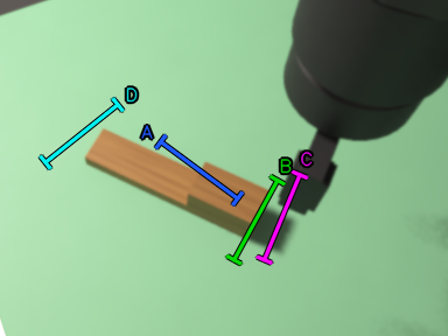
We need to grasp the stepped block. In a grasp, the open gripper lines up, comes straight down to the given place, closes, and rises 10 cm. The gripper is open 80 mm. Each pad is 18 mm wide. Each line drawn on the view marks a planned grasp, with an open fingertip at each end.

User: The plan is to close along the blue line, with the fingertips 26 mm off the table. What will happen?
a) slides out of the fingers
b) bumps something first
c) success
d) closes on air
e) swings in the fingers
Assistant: b
